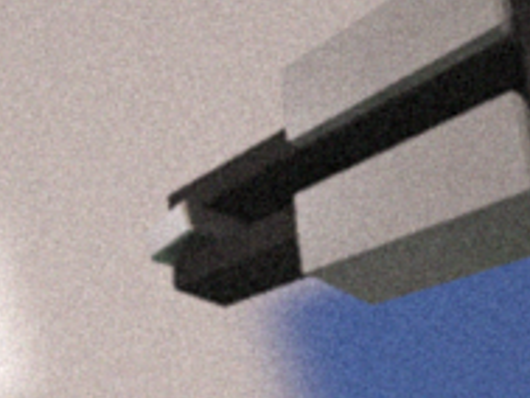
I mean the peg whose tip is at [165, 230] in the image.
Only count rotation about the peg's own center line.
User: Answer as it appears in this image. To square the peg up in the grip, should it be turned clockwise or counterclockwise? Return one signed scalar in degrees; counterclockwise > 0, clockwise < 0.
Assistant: -10
